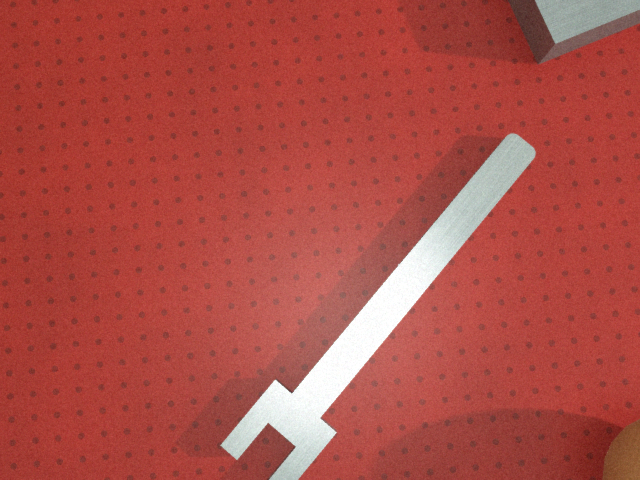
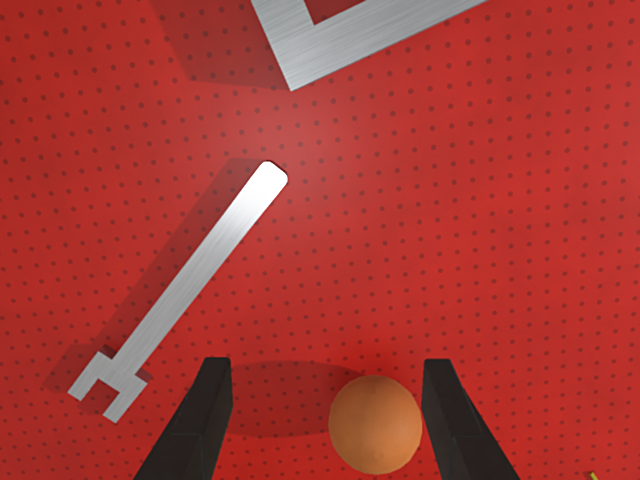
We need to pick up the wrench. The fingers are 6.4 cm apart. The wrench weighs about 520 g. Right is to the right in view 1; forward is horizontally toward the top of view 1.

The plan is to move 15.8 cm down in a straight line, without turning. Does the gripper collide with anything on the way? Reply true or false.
false
